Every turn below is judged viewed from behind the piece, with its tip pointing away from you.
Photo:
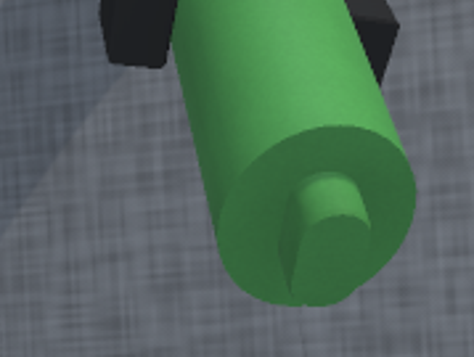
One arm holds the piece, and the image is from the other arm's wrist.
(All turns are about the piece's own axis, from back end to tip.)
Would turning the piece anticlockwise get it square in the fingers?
Yes
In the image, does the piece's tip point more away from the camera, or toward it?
Toward
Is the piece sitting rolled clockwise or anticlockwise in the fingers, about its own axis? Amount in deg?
Clockwise, 6°
